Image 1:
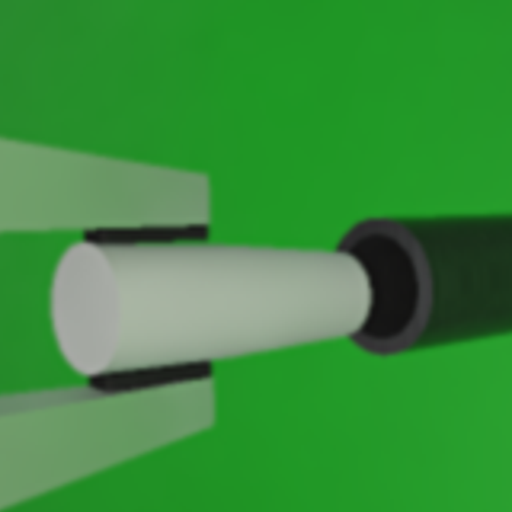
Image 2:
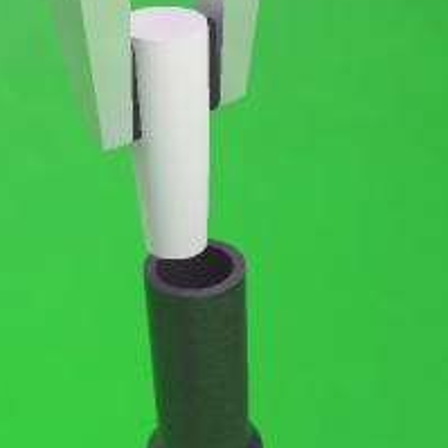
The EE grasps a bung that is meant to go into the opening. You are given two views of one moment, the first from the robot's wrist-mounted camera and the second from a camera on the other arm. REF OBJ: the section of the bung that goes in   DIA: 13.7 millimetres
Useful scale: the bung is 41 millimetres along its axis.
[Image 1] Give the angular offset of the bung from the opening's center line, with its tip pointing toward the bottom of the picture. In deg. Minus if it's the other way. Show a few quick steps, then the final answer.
Tip at [340, 294]
30 mm back along its center line: [163, 304]
If it were straight, that would be at [168, 311]
The difference has a component of 7.1 px toward the top of the picture
At about 8.59 px/mm, that's 7.1 / 8.59 = 0.8 mm
Its back end leans asin(0.8 / 30) = 2° that way, so its tip points toward the bottom of the picture
Answer: 2
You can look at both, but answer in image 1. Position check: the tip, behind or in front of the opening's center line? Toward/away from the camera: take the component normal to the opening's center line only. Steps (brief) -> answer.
Image 1: tip at [340, 294], opening at [378, 286]
Image 2: tip at [176, 242], opening at [194, 266]
Let g be the gap along the axis, d the offset away from image 1's camera, and s the offset downward in image 1
s ≈ 0.5 mm
In image 1 it looks 5.3 mm out along the axis: 0.67 g + 0.75 d = 5.3
In image 2 it looks -3.1 mm across the axis (right is positive): -0.69 d - 0.72 s = -3.1
Solving: g = 3.5 mm, d = 4.0 mm
Answer: behind
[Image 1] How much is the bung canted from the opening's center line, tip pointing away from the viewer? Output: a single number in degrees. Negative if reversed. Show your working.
Tip at [340, 294]
30 mm back along its center line: [163, 304]
If it were straight, that would be at [168, 311]
The difference has a component of 3.8 px away from the viewer
At about 5.11 px/mm, that's 3.8 / 5.11 = 0.7 mm
Its back end leans asin(0.7 / 30) = 1° that way, so its tip points toward the viewer
Answer: -1
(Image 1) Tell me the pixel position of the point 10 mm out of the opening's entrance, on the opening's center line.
[327, 291]
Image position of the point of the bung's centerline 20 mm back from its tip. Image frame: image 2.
[170, 143]
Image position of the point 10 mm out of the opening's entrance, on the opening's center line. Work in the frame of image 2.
[192, 220]
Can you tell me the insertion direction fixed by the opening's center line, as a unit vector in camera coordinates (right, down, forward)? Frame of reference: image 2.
[-0.01, 0.77, 0.64]
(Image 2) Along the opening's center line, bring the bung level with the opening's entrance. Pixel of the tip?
[177, 259]
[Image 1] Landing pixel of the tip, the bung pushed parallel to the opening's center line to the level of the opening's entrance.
[357, 292]
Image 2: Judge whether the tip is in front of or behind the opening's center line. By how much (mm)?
behind, 2.6 mm
